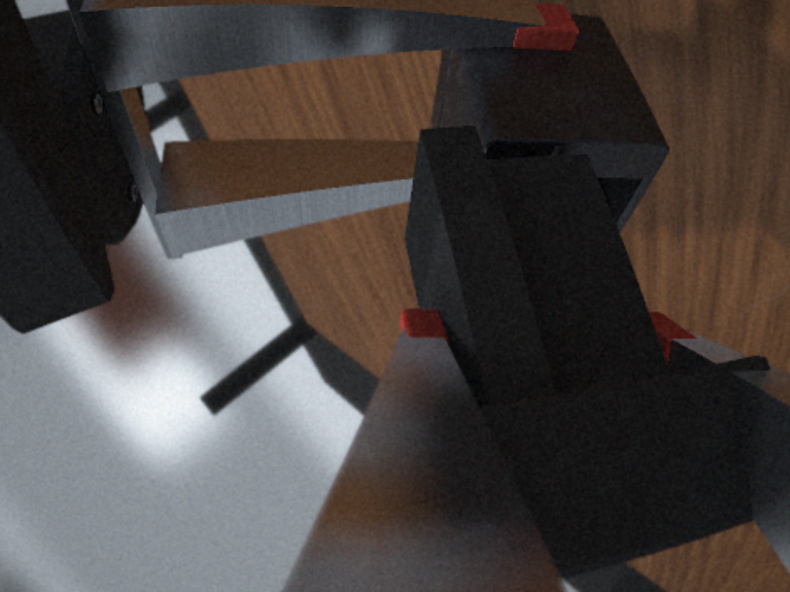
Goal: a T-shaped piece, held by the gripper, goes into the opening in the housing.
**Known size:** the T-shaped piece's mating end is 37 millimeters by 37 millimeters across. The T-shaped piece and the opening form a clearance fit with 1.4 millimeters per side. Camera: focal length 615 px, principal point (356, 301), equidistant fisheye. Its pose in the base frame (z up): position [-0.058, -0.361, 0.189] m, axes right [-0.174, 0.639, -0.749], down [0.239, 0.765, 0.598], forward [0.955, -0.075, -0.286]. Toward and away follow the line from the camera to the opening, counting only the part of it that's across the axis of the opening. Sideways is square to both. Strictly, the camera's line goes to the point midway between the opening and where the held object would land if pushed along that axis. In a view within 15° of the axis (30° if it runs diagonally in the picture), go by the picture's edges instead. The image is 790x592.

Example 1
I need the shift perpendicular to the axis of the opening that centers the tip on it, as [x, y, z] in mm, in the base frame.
[10.7, 15.7, -14.8]
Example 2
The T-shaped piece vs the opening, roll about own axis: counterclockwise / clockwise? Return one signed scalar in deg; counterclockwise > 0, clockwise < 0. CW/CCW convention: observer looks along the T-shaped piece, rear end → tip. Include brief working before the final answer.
Across its tip, its midline runs from (411, 190) to (576, 177)
Matched to the opening, that would run from (411, 189) to (575, 178)
So it's rolled about 1° counterclockwise
Answer: 1
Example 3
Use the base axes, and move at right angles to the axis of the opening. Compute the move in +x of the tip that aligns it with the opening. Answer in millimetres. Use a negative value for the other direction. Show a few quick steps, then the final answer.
Move right ≈ 12.1 mm, along [-0.52, 0.43, -0.74]
Move away from the camera ≈ 20.8 mm, along [0.82, 0.51, -0.28]
x: 12.1 × -0.52 + 20.8 × 0.82 = 10.8 mm
Answer: 10.8
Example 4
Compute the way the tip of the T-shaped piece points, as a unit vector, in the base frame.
[0.24, -0.80, -0.55]
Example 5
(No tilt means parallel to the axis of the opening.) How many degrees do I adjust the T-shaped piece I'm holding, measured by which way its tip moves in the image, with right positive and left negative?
3°
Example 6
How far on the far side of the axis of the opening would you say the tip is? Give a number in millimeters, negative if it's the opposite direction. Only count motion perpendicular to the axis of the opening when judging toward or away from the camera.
-20.8
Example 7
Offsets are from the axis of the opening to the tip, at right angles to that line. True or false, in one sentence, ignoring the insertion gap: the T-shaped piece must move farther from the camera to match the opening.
True, it must move farther from the camera.
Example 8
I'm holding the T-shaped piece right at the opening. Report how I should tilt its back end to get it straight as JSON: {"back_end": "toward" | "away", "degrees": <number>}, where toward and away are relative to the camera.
{"back_end": "toward", "degrees": 3}
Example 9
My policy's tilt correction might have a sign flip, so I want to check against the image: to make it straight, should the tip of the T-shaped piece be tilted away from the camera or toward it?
The tip should be tilted away from the camera.
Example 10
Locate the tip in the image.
(497, 183)
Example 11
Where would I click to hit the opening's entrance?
(558, 204)
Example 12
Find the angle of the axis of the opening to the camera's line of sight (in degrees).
56°
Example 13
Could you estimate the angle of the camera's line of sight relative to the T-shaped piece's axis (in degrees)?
56°
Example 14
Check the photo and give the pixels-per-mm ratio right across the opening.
4.1
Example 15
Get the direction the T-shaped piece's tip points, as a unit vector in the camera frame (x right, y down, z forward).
[-0.14, -0.89, 0.44]
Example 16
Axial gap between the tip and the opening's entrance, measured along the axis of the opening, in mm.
4.6 mm
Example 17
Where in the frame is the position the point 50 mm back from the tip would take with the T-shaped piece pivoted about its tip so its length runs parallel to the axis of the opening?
(547, 411)
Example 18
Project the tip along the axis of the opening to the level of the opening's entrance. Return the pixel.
(493, 166)
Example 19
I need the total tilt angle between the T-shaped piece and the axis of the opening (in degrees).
4°
